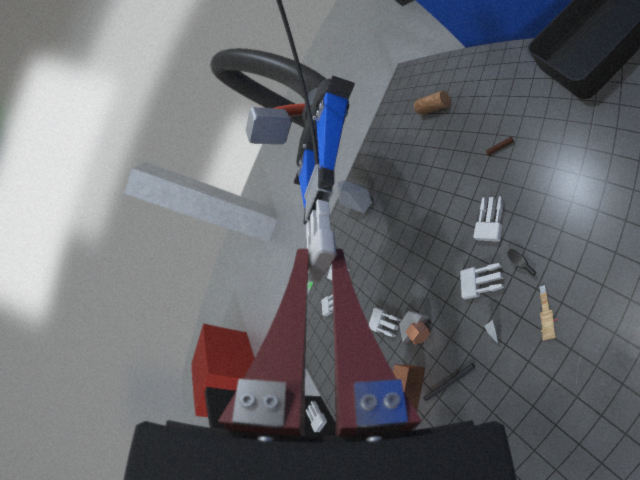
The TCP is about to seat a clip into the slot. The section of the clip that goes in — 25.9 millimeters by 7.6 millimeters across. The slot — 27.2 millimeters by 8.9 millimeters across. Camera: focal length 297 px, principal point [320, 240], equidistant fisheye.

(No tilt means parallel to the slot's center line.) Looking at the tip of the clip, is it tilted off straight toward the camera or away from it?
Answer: Toward
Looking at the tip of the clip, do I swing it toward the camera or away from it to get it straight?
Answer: Away
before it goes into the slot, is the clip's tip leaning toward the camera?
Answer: yes
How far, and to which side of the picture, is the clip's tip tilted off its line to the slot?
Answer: 2° to the left
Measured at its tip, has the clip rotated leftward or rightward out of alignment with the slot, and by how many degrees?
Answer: Leftward, 2°
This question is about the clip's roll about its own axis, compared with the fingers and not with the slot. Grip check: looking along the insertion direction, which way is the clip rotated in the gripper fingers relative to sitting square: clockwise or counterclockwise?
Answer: Clockwise
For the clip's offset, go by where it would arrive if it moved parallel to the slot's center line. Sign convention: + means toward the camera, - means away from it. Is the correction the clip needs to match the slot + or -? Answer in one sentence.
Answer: The correction is -.
